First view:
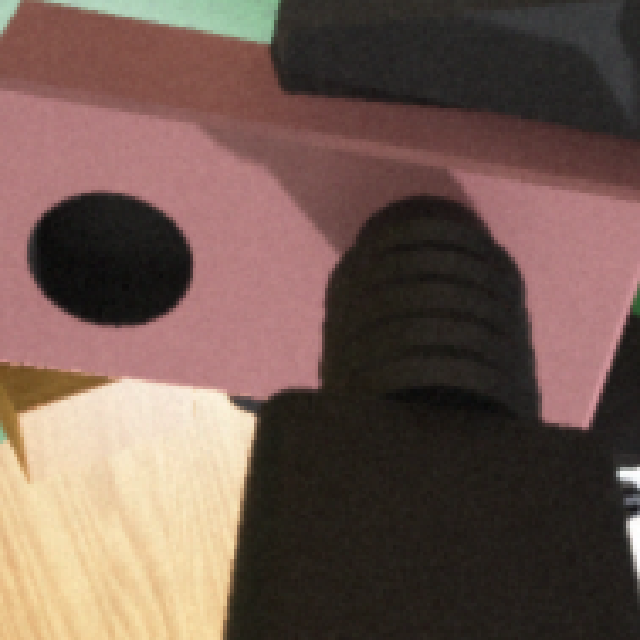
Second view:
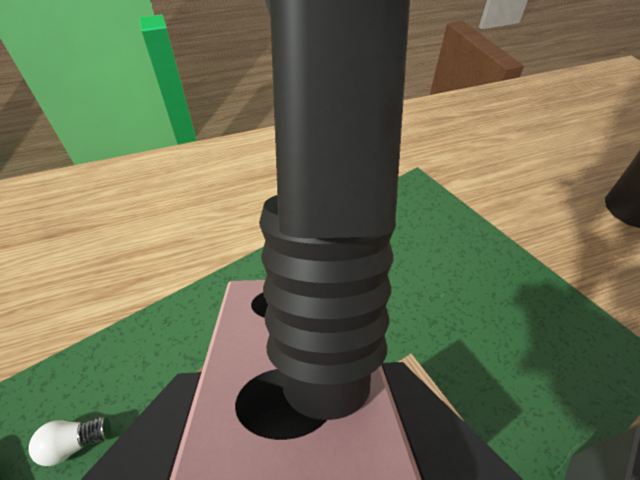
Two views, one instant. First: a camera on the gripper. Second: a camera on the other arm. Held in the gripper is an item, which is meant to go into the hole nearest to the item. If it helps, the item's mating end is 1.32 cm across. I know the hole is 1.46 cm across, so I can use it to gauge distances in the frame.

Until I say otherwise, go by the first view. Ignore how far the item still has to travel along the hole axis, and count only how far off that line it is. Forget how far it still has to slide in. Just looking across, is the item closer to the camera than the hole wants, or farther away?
closer
